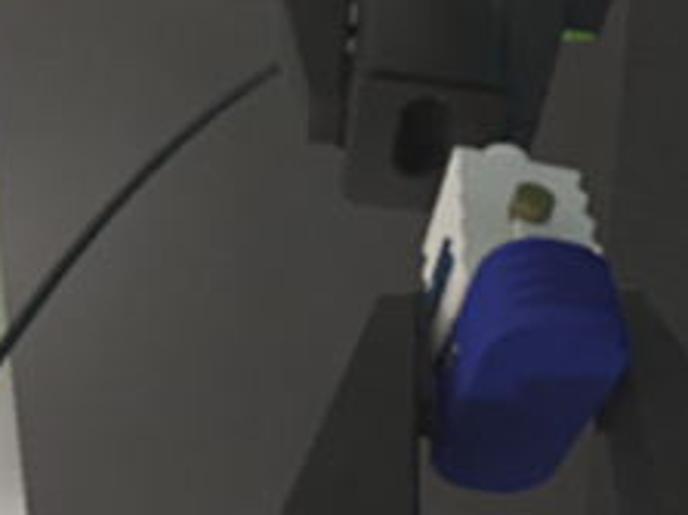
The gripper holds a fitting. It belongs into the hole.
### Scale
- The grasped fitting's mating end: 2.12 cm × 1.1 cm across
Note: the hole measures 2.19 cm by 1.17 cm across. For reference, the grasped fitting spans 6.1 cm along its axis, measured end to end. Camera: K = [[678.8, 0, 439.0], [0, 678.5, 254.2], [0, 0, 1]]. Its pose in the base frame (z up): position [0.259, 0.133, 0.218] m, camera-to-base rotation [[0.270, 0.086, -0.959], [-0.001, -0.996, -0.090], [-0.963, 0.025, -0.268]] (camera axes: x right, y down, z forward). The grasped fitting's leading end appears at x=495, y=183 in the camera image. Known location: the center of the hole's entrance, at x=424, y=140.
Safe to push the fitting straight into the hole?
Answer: Not yet. Tilt the fitting's back end 6° to the far side, pivoting on its tip. Twist it 4° counterclockwise, as seen from its back end. Move the fitting 14.7 mm left and 5.2 mm to the near side. Then guide it straight in.

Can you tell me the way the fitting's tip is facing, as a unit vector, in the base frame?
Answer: [-0.78, 0.59, -0.21]

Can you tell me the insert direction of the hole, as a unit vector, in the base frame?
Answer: [-0.72, 0.68, -0.17]

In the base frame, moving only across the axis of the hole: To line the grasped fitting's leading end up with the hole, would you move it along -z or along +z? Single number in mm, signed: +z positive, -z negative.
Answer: 15.4

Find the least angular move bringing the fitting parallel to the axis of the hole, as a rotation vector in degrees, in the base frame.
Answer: [3, 1, -6]

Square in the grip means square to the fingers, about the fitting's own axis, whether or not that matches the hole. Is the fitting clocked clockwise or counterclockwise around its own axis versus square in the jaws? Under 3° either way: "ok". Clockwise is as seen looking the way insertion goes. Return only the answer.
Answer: clockwise

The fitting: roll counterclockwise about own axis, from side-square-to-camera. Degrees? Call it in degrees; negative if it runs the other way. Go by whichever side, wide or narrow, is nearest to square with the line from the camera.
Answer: -22
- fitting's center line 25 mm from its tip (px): x=503, y=260
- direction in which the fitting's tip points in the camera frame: [0.00, -0.66, 0.75]
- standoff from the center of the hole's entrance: 10.4 mm
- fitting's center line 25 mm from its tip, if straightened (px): x=506, y=269
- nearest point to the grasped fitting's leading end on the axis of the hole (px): x=425, y=171
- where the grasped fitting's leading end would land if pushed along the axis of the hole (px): x=491, y=153
